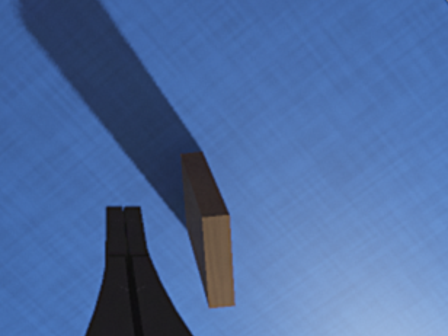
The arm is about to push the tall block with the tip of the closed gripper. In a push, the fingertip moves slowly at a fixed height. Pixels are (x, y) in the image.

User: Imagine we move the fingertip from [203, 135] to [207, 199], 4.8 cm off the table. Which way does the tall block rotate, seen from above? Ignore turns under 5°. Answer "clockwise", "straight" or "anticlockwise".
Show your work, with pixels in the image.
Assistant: In the image, it goes mostly down.
The center of mass is at [205, 223]. Projected to the push's height, it's at [209, 234].
The push's line passes through the center of mass.
Pushing down, through the center of mass, slides it with almost no turn.
Answer: straight
